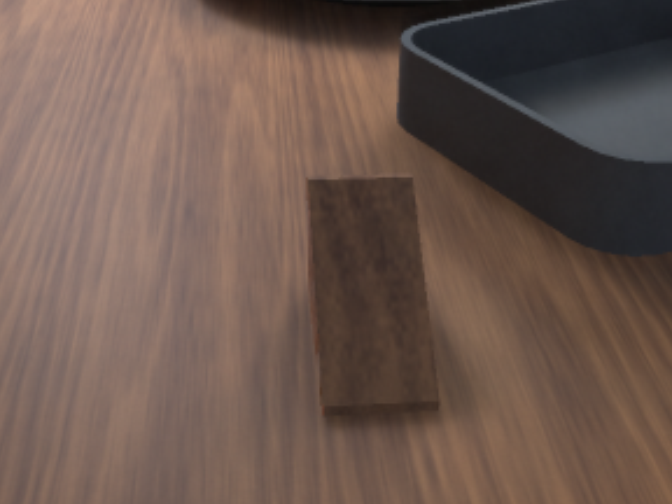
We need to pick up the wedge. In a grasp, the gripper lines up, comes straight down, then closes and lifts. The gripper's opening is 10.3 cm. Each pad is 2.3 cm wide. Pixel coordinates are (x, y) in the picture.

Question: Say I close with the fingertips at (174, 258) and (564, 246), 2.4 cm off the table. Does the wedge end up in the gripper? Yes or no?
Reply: Yes
